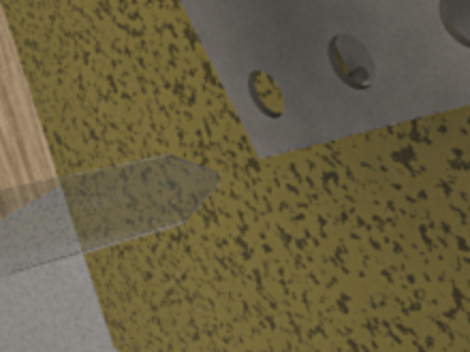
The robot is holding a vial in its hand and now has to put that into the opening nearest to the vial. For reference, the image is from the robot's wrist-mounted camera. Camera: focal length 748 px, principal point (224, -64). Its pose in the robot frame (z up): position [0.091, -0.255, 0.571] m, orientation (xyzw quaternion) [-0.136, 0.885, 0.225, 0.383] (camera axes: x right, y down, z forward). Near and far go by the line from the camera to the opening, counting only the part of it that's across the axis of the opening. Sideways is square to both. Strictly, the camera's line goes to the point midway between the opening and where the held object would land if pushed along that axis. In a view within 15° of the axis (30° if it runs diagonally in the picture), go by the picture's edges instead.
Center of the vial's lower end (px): (214, 178)
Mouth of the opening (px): (351, 61)
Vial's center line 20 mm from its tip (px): (136, 198)
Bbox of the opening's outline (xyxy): [328, 34, 375, 89]
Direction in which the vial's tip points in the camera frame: [0.70, 0.05, 0.71]
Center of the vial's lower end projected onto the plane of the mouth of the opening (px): (367, 78)
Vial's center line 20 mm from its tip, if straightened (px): (133, 231)

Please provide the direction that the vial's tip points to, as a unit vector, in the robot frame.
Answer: [-0.05, 0.35, -0.93]

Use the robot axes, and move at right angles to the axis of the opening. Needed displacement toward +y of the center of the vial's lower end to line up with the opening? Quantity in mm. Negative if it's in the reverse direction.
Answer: -1.4

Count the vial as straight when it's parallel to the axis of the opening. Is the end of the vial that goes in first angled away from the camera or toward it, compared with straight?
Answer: away

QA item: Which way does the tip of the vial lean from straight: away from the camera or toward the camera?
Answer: The tip leans 15.8° away from the camera.

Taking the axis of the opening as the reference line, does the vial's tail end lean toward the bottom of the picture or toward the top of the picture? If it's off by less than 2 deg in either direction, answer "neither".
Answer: Up

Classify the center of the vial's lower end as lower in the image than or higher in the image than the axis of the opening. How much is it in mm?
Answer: 5.3 mm lower
